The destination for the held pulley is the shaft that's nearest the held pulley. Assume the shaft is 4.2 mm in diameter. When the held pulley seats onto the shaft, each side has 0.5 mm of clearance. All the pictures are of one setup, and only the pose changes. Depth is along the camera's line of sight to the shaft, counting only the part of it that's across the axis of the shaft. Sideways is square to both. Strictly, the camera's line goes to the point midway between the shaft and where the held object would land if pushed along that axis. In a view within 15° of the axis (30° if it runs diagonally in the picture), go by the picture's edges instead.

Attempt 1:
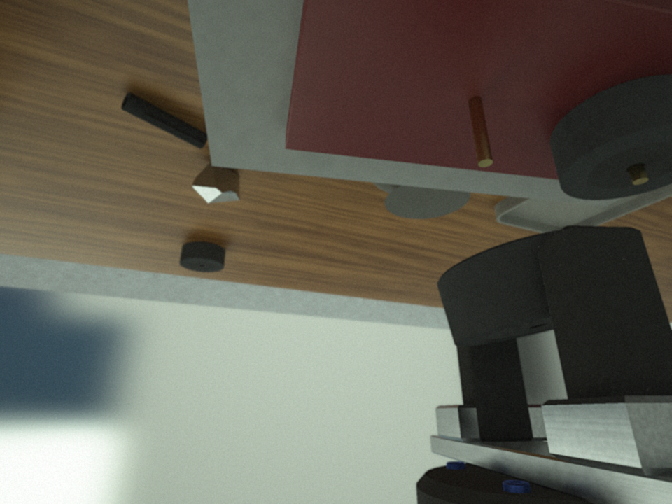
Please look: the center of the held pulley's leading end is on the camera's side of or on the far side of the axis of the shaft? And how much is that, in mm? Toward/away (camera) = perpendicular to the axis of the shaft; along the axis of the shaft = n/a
7.6 mm to the far side
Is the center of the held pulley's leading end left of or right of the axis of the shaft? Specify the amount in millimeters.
2.9 mm right
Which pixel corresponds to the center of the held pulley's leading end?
[513, 263]
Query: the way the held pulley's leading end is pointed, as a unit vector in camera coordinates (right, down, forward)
[-0.18, -0.91, 0.38]
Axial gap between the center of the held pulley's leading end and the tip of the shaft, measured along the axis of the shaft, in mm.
29.7 mm

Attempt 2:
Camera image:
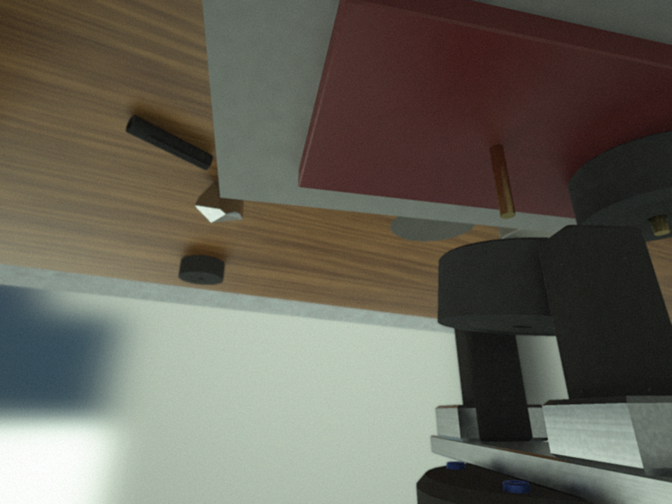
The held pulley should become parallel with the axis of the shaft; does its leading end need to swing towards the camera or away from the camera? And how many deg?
3° away
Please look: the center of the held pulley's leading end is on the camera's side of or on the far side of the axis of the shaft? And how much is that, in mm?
1.8 mm to the far side
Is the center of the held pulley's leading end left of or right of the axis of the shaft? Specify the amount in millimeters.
1.0 mm right
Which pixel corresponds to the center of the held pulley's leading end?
[519, 261]
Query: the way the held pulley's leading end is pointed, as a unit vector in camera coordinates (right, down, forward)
[0.09, -0.96, 0.28]
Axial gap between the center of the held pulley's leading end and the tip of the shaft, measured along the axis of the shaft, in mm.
13.7 mm

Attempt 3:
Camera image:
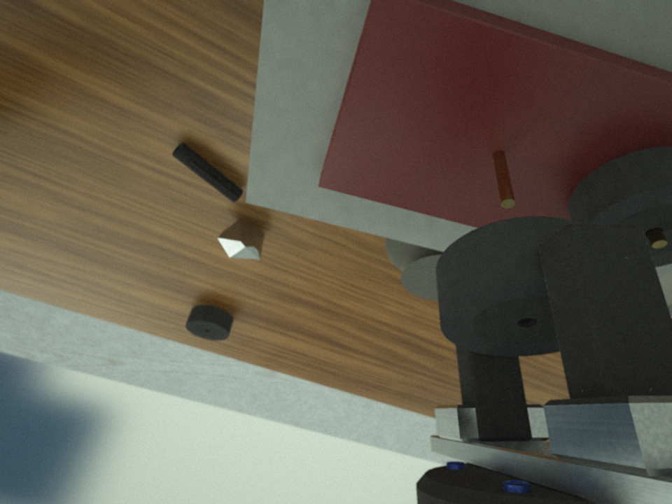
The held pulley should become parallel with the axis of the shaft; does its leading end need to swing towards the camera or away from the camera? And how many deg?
1° away
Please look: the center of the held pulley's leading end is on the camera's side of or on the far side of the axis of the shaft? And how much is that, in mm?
2.7 mm to the far side
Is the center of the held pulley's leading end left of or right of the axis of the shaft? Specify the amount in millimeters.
1.4 mm left
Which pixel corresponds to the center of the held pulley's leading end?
[514, 265]
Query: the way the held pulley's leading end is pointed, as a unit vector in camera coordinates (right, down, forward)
[0.08, -0.79, 0.60]
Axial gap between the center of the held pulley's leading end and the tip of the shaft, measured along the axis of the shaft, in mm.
21.8 mm

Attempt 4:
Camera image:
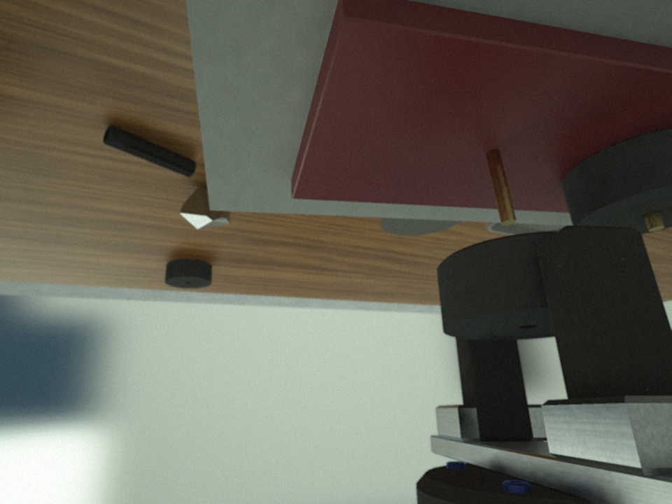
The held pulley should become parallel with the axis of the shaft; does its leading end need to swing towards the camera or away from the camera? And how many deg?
3° towards
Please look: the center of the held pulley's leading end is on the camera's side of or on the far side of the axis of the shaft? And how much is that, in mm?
1.6 mm to the far side
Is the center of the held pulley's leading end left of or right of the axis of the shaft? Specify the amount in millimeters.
0.3 mm left
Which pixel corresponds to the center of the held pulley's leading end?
[516, 262]
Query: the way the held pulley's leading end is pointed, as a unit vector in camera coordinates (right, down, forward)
[0.00, -0.93, 0.38]
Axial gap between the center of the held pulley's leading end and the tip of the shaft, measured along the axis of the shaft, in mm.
11.7 mm

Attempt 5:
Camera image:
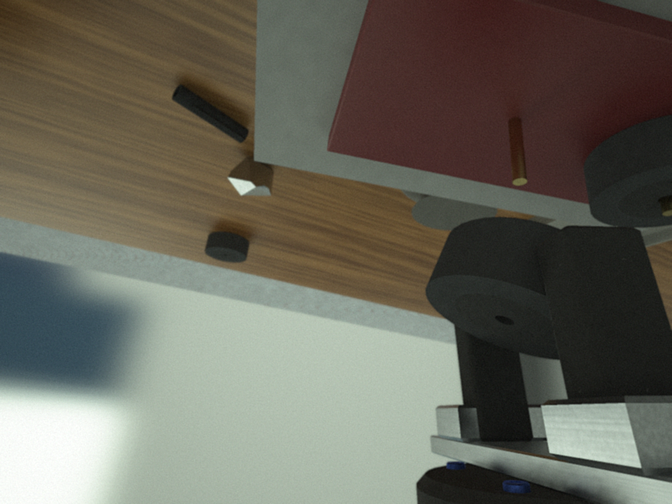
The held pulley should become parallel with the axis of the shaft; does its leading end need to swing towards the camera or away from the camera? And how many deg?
11° towards
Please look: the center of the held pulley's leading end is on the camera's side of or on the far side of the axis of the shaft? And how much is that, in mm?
1.6 mm to the camera's side
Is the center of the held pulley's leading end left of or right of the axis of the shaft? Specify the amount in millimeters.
0.9 mm left
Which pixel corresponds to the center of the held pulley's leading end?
[523, 263]
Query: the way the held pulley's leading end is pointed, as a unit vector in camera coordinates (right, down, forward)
[0.45, -0.82, 0.37]
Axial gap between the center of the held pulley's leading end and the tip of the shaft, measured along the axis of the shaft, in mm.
27.9 mm

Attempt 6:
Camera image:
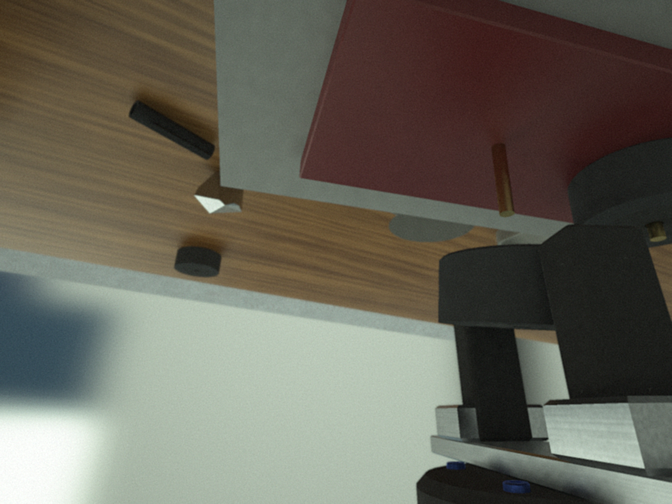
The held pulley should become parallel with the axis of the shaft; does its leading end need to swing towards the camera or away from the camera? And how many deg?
9° away
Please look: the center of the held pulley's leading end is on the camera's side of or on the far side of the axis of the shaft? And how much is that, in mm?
1.1 mm to the far side
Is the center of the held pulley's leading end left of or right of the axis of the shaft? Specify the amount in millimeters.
1.9 mm right
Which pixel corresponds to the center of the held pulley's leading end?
[520, 260]
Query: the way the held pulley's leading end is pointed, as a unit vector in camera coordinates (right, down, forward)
[0.06, -0.98, 0.20]
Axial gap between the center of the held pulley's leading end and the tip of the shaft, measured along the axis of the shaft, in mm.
14.4 mm

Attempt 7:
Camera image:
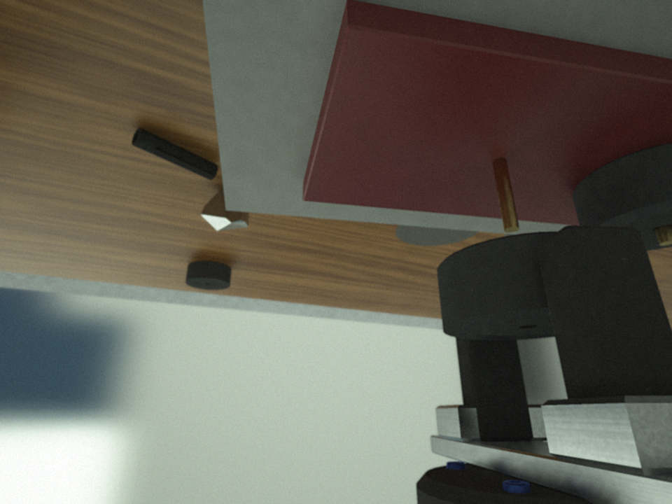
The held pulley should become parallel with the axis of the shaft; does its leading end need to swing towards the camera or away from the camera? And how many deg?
0°
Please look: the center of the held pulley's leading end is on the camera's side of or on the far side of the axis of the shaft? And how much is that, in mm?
0.1 mm to the far side
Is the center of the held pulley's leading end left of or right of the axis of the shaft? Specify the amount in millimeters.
0.3 mm left
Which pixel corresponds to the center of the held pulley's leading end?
[516, 262]
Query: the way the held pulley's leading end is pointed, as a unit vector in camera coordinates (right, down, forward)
[0.00, -0.93, 0.38]
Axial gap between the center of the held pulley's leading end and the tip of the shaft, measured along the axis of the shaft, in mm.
10.1 mm

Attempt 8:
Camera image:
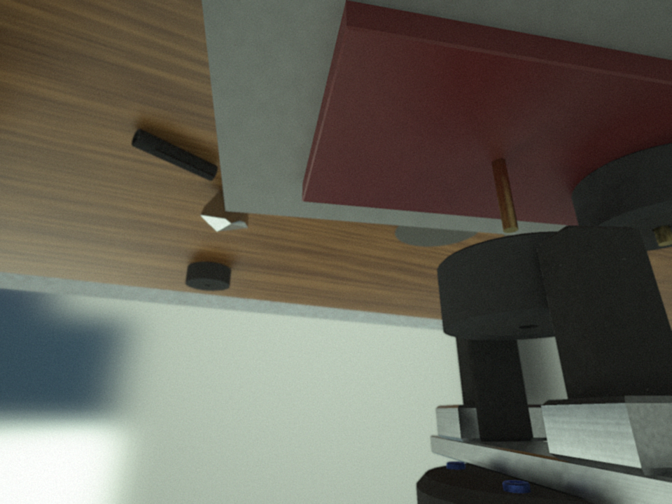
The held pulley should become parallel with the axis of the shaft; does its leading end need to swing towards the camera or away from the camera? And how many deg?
0°
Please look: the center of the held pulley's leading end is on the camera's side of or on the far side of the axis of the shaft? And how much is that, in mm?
0.0 mm
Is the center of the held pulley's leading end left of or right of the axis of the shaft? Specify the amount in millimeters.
0.0 mm
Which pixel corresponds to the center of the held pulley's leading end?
[516, 262]
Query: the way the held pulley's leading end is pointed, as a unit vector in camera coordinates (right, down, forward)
[0.00, -0.93, 0.38]
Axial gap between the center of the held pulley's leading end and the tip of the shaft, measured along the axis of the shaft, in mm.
10.0 mm
